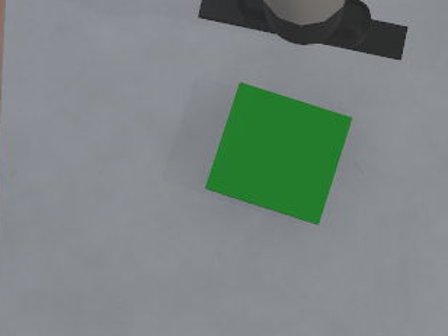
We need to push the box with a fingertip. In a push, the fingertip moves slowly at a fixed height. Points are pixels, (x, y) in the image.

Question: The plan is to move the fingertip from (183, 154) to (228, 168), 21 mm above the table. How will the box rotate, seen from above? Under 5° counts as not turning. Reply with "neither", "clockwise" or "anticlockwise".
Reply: anticlockwise
